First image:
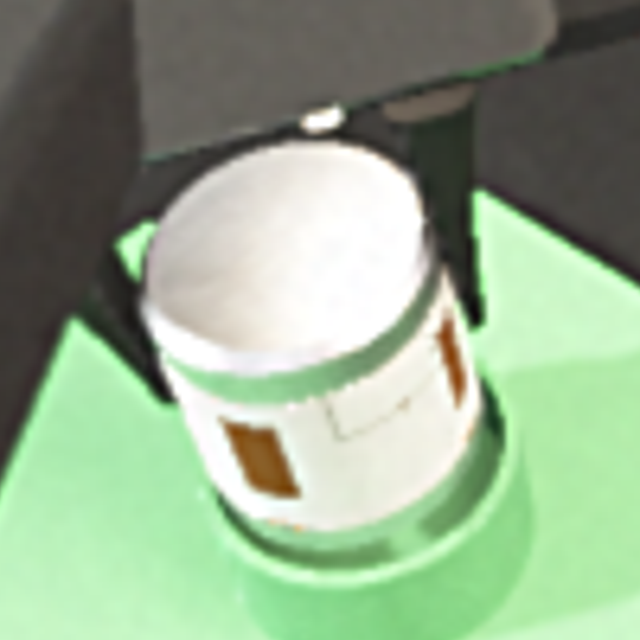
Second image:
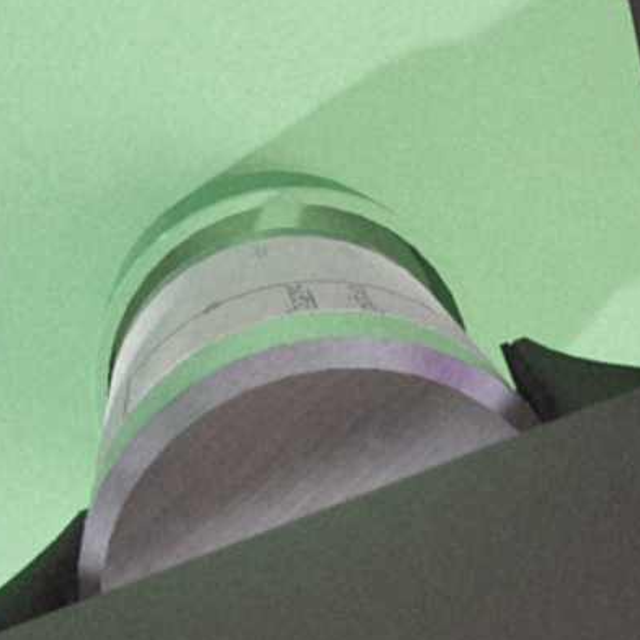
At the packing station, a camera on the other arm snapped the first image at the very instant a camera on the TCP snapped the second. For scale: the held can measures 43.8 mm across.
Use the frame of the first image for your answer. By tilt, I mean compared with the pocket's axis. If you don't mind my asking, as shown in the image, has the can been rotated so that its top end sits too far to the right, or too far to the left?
Its top end sits 2° too far to the left.

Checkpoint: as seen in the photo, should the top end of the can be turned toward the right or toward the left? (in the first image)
right

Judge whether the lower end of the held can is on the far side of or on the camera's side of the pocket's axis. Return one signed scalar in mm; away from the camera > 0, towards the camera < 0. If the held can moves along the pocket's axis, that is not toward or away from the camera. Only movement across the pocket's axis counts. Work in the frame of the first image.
+0.5

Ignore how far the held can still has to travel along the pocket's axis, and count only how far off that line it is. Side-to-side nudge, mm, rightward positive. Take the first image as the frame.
1.0 mm

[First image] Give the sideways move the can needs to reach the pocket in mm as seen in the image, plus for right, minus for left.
+1.0 mm

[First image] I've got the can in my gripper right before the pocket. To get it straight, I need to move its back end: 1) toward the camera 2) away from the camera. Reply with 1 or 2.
2

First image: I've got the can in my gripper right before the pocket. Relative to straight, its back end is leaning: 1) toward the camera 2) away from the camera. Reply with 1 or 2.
1

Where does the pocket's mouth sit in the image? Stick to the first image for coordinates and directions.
[359, 447]

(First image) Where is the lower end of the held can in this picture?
[349, 437]

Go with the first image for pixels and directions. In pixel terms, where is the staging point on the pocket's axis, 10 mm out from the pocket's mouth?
[348, 406]

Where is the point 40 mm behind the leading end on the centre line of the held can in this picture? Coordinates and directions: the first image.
[292, 273]

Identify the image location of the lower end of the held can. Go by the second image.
[287, 394]

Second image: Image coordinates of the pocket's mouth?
[294, 387]

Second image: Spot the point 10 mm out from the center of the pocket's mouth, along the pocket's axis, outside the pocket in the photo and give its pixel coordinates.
[303, 412]

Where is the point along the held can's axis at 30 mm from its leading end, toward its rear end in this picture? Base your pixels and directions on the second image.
[317, 500]

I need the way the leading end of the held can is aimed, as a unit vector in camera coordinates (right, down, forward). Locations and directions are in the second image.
[-0.12, -0.31, 0.94]

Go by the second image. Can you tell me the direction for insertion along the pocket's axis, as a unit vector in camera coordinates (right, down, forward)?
[-0.14, -0.25, 0.96]

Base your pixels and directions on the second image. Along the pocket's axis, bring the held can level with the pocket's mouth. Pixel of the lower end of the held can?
[285, 388]

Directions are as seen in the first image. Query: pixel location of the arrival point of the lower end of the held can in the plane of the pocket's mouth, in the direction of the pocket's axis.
[352, 447]
